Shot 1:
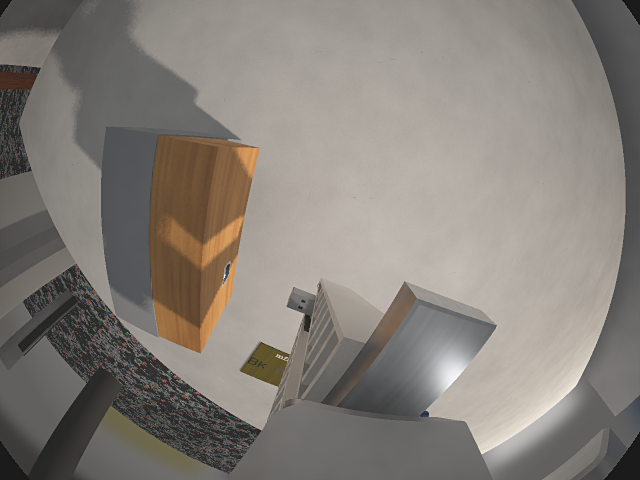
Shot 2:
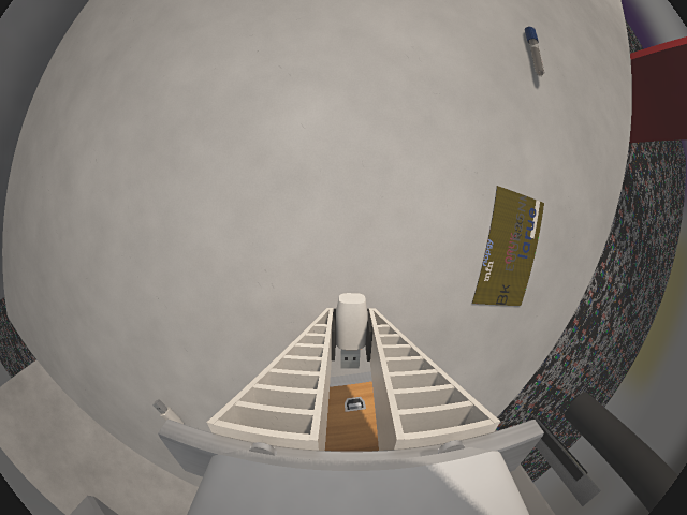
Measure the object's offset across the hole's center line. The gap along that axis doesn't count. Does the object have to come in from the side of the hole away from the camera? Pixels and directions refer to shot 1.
No
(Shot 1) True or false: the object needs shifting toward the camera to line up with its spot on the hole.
False
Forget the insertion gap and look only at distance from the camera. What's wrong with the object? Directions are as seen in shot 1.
Too close to the camera.
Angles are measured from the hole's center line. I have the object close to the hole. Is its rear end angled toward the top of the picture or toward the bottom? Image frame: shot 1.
Bottom
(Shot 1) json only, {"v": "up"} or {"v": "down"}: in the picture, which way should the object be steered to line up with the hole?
{"v": "up"}
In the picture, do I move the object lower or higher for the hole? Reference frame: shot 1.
Move it higher in the picture.
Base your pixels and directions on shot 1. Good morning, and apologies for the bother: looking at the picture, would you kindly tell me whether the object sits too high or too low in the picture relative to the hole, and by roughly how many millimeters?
Too low, by 1.9 mm
